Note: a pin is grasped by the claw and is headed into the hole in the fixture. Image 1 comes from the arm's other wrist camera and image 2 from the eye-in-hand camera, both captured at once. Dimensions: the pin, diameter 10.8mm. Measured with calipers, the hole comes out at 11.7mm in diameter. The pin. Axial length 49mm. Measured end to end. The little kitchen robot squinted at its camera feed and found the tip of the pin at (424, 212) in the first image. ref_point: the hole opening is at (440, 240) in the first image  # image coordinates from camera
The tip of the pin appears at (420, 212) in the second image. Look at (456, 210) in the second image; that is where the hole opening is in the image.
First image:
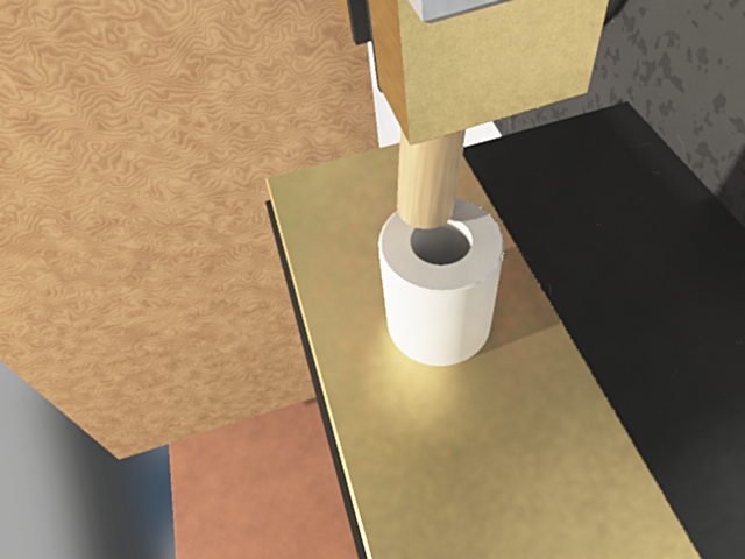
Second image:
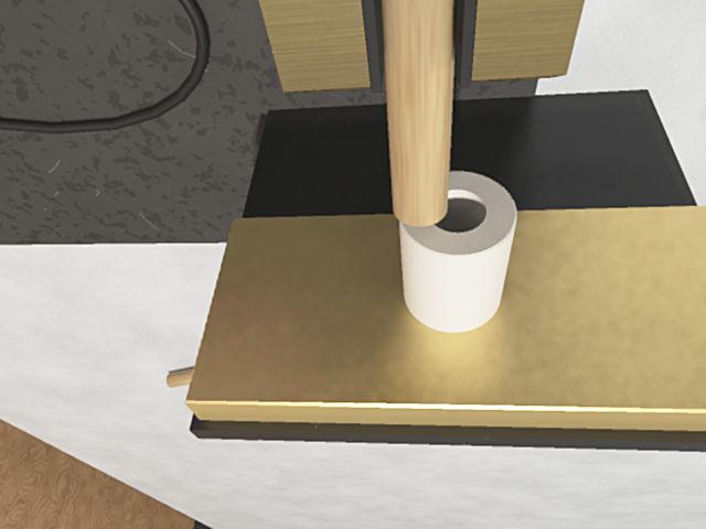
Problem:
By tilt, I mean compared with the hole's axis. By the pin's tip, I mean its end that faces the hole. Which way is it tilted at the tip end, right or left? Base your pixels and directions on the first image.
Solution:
left
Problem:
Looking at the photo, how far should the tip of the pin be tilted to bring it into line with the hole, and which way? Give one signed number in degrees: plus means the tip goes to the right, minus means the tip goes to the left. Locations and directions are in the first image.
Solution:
4°
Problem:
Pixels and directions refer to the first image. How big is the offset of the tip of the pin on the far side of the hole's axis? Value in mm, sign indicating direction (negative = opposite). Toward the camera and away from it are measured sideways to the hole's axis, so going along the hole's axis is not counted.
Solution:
+6.7
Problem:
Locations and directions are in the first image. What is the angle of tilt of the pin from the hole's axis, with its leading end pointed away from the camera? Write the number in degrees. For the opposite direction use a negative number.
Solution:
-1
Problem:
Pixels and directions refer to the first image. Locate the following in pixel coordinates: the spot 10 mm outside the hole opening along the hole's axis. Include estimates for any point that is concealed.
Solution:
(441, 204)
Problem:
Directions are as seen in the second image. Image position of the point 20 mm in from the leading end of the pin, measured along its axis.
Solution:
(419, 128)
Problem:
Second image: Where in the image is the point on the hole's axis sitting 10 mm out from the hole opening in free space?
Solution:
(459, 174)
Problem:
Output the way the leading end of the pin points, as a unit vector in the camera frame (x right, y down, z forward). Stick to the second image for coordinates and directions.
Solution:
[0.10, 0.65, 0.75]
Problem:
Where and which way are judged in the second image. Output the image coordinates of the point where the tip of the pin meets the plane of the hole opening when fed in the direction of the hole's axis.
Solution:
(420, 213)
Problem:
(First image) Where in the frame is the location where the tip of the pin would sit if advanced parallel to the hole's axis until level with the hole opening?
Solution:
(424, 214)
